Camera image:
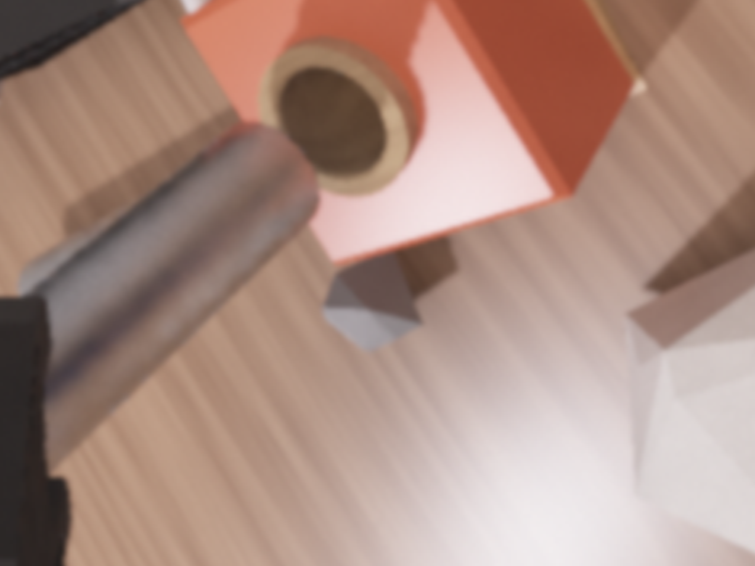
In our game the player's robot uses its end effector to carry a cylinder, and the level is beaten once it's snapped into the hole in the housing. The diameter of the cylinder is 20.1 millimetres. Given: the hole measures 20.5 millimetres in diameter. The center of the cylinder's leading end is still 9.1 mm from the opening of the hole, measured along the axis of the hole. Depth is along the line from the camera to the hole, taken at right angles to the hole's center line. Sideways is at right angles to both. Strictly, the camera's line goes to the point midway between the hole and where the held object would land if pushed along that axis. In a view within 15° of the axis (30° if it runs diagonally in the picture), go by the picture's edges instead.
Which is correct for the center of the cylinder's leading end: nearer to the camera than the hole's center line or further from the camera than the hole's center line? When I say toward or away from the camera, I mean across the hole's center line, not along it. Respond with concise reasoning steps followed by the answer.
Tip at (278,166), hole at (329,123)
Gap along the axis ≈ 9.1 mm
Pushed straight in, it lands at (305,139)
Its miss has a component of 28.4 px further from the camera
Scale that way ≈ 4.33 px/mm
Offset = 28.4 / 4.33 = 6.6 mm
Answer: Further
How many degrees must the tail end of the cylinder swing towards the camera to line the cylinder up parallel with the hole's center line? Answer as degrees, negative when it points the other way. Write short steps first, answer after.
If it were straight, the cylinder would be seen about 46° from end-on
It's seen about 55° from end-on
Its tail end leans 55 - 46 = 9° further from the camera, so its tip points nearer to the camera
Answer: 9
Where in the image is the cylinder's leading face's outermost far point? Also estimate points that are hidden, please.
(258,186)
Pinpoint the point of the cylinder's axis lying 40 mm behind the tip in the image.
(100,323)
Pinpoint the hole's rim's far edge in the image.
(298,154)
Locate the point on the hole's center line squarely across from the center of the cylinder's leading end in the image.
(302,151)
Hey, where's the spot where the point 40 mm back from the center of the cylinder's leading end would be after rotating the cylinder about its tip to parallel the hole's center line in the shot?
(126,317)
